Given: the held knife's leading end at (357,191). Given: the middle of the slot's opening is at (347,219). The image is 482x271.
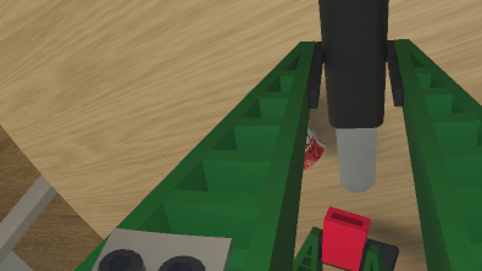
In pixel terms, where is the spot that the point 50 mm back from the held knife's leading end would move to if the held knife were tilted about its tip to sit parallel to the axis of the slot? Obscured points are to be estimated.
(369,112)

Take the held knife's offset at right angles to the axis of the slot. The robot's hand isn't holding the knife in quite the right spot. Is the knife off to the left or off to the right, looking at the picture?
It's off to the right.

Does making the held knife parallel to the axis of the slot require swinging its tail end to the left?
No

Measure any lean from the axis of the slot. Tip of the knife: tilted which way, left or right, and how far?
4° to the right

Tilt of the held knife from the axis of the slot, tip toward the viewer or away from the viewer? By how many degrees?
Away, 4 degrees

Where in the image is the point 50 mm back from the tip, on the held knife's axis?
(356,119)

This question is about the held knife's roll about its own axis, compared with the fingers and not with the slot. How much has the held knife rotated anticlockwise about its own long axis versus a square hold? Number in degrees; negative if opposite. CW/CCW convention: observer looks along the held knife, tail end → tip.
0

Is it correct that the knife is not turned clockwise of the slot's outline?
Yes

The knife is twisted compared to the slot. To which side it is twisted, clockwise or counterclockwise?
Counterclockwise

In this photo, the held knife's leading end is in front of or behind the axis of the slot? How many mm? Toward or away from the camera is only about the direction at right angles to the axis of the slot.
In front, 3 mm

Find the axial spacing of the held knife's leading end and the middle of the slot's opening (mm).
31 mm

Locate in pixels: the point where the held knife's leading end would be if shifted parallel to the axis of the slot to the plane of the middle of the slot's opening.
(353,225)

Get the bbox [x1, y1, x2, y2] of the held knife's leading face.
[351, 190, 364, 192]
